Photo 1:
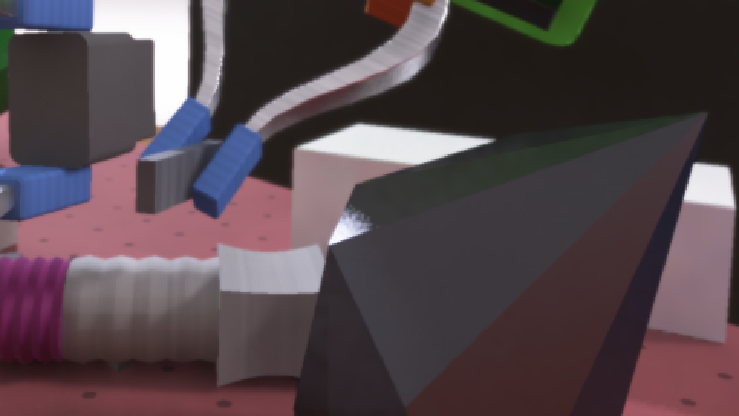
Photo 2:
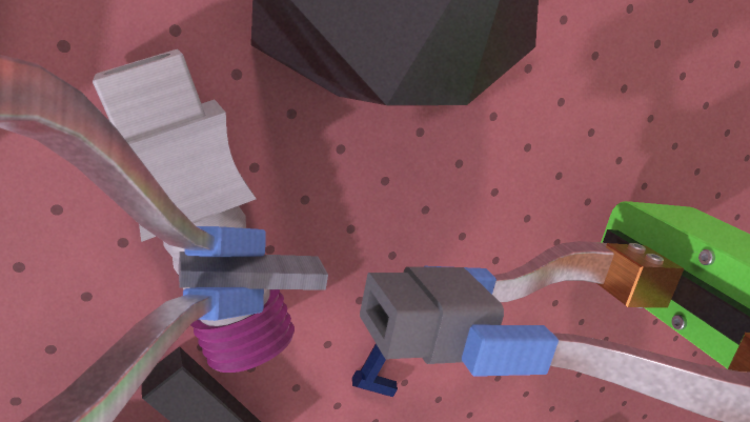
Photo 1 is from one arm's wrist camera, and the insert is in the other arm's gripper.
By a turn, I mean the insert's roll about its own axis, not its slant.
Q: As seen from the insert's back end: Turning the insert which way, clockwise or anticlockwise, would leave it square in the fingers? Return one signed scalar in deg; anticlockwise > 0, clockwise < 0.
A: +23
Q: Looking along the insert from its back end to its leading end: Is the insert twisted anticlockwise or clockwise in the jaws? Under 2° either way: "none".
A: Clockwise
